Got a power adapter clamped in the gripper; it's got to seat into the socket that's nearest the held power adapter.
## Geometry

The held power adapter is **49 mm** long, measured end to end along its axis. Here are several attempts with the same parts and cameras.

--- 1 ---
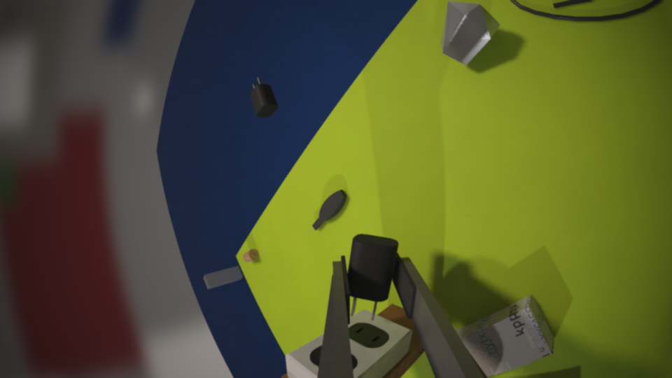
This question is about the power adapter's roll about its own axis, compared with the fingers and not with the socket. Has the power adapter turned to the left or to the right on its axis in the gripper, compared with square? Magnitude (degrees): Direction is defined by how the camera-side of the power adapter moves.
16° left

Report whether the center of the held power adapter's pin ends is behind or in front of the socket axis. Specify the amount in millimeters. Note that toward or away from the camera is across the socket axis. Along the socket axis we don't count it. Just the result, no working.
3.0 mm behind
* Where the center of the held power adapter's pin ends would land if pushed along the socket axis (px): [361, 330]
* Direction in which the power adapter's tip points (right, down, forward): [-0.13, 0.99, 0.05]

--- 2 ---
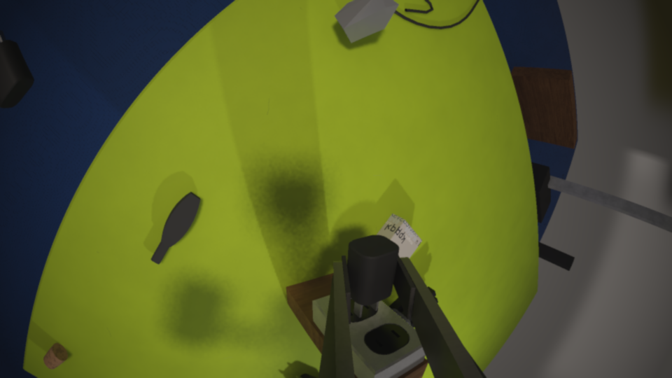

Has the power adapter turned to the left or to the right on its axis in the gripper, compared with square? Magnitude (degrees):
29° right

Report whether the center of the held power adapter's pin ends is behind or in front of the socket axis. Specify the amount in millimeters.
2.2 mm in front
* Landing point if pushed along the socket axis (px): [365, 311]
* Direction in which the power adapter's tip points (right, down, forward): [-0.04, 0.95, 0.29]

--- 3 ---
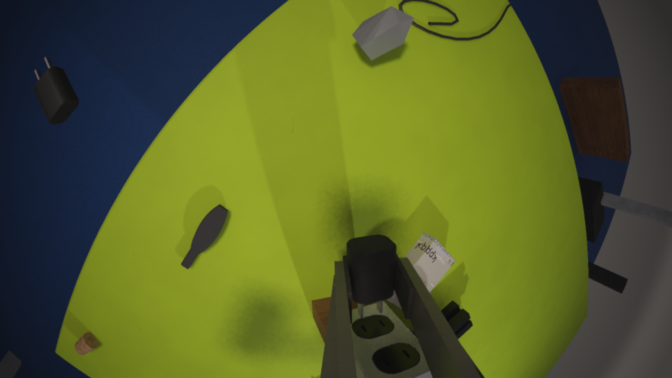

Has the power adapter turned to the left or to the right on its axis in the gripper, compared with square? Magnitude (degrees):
13° right

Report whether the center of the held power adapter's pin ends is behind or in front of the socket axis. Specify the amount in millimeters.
3.7 mm behind
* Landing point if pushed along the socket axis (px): [369, 322]
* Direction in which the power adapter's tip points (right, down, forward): [0.04, 0.97, 0.23]

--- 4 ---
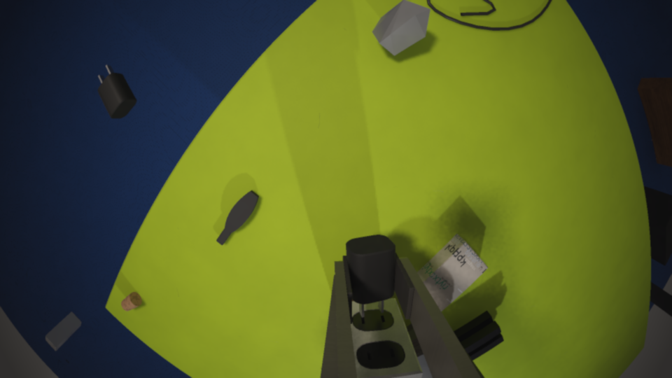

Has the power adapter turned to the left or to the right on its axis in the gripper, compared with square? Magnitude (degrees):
10° right

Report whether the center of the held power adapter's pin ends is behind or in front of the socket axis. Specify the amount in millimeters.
1.5 mm behind
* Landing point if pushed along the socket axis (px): [371, 318]
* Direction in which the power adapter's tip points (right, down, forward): [0.07, 0.97, 0.25]

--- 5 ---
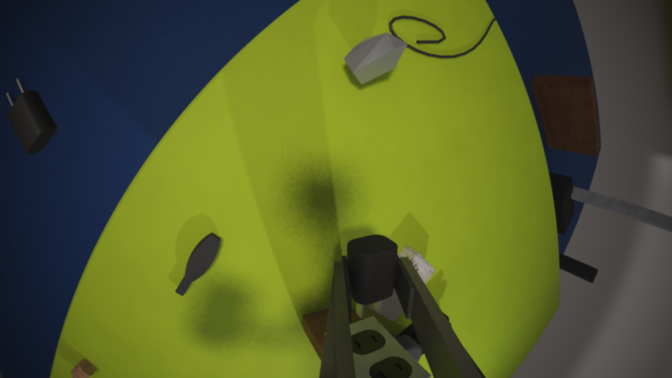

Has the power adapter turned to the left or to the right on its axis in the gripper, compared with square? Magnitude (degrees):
24° right

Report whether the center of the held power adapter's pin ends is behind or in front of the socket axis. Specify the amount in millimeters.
0.0 mm
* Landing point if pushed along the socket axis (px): [366, 341]
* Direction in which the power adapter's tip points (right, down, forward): [0.01, 0.97, 0.25]

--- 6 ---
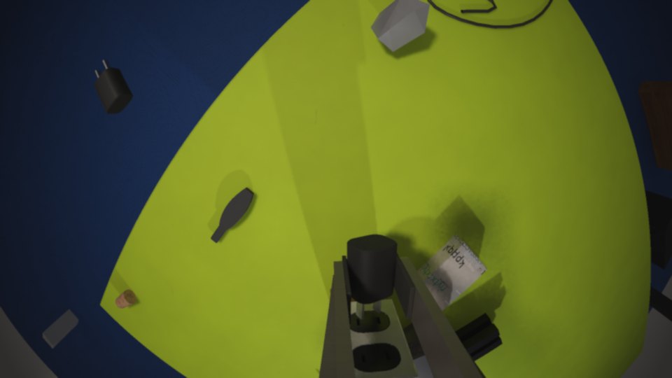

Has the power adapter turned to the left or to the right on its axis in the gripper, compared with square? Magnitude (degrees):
27° right

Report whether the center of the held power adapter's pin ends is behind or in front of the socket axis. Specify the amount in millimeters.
3.3 mm behind
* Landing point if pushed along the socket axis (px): [368, 317]
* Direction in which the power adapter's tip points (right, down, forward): [0.00, 0.98, 0.18]

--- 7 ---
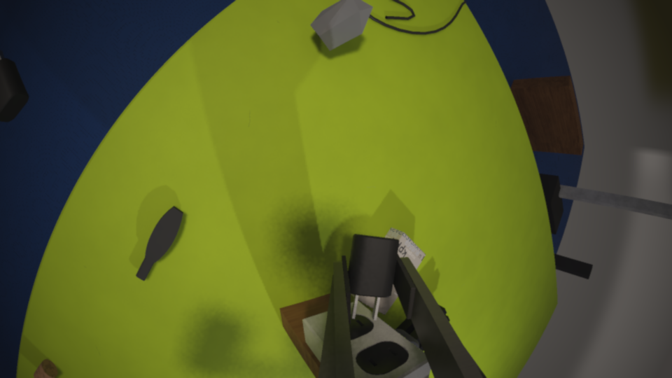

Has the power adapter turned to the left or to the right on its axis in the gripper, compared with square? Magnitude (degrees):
1° right

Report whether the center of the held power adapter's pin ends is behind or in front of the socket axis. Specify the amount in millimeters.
4.1 mm behind
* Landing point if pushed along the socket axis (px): [363, 322]
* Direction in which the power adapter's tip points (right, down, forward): [-0.14, 0.98, -0.14]

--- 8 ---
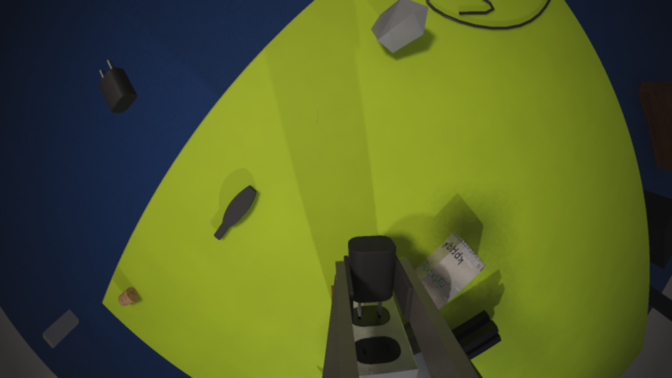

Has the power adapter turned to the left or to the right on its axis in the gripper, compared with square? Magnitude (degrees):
0°

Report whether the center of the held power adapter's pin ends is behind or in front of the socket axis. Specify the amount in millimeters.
0.0 mm
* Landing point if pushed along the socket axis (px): [369, 315]
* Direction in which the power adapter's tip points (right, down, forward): [0.02, 0.97, 0.23]
